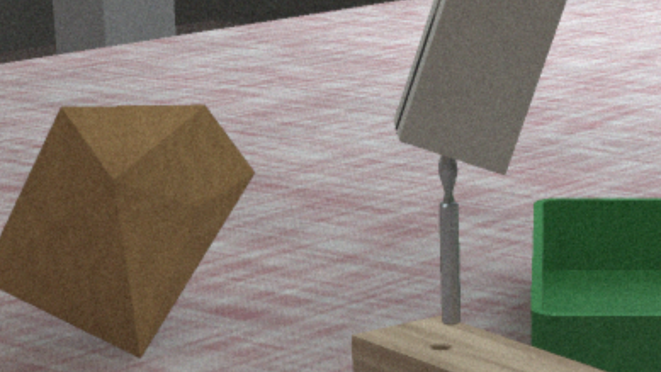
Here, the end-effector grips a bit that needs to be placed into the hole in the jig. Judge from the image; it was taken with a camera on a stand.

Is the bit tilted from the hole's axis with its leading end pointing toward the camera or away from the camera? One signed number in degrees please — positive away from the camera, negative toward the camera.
1
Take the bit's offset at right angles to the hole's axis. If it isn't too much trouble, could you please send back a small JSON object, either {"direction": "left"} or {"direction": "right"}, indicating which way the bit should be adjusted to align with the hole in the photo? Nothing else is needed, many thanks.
{"direction": "left"}
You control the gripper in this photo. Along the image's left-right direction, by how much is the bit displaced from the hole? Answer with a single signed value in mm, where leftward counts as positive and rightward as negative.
-2.2 mm
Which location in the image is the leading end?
(451, 322)
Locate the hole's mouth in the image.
(440, 346)
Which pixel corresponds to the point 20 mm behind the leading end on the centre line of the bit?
(449, 228)
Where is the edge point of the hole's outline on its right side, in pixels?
(451, 346)
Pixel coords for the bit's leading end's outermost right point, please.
(460, 322)
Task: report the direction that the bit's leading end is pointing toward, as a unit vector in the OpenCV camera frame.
[-0.01, 0.94, 0.35]
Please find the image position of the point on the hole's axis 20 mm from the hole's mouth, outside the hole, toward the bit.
(439, 252)
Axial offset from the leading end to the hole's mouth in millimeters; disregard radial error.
5.1 mm
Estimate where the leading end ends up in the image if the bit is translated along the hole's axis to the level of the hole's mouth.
(451, 346)
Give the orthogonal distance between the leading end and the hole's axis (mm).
2.2
